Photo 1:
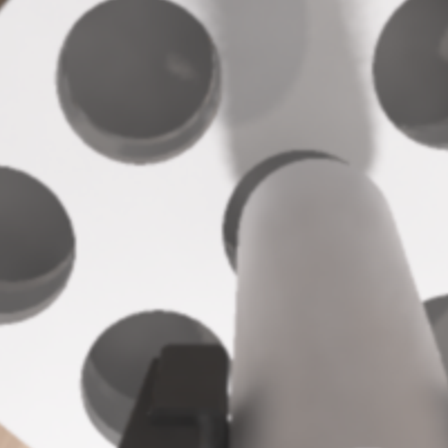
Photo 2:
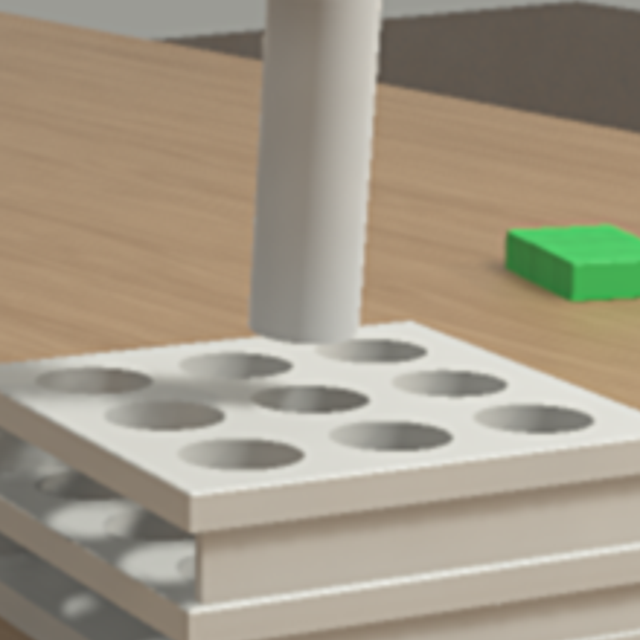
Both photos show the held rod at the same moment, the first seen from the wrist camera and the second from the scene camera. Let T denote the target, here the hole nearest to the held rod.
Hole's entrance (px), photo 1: (302, 230)
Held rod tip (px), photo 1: (317, 236)
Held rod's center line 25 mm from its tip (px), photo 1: (324, 288)
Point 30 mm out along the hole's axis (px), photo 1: (325, 273)
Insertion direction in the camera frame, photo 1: [-0.08, -0.33, 0.94]
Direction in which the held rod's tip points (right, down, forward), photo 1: [0.00, -0.40, 0.92]
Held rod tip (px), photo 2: (303, 327)
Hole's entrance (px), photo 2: (310, 399)
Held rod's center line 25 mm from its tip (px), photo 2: (310, 210)
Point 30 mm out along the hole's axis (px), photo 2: (312, 256)
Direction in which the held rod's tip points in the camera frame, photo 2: [-0.06, 0.94, 0.35]
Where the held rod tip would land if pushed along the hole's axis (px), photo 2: (301, 397)
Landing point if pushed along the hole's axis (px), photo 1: (306, 217)

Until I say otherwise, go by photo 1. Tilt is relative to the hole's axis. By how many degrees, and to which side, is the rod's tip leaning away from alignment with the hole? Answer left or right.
4.4 degrees, right

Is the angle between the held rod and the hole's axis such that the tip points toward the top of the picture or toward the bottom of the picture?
Up

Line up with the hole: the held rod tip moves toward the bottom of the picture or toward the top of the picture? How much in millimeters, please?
2.0 mm down

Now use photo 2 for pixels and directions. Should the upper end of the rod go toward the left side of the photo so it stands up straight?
Yes
